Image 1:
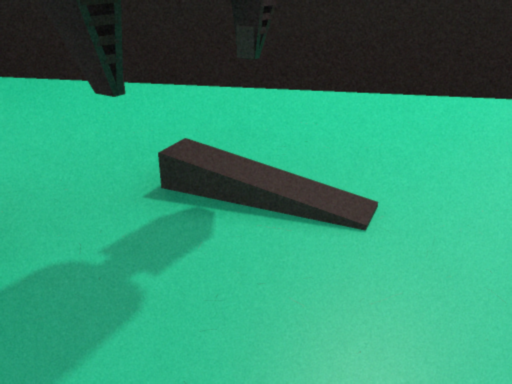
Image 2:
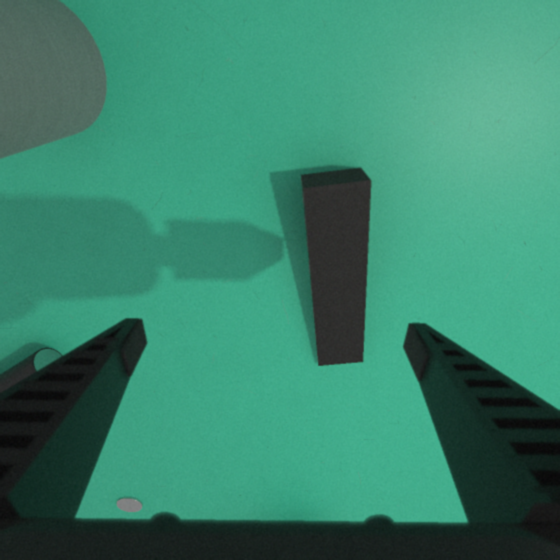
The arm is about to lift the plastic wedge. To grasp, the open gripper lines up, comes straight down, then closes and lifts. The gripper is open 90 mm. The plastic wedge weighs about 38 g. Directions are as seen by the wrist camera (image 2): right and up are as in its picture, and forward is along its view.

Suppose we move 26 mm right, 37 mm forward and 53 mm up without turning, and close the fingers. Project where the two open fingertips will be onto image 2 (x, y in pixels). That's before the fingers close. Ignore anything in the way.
(235, 201) and (435, 205)

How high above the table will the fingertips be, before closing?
13 mm

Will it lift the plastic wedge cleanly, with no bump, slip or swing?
Yes.

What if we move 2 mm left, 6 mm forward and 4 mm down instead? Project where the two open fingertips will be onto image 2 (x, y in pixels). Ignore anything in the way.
(145, 339) and (393, 343)

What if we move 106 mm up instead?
(145, 24) and (405, 31)

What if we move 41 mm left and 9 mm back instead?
(7, 334) and (289, 339)
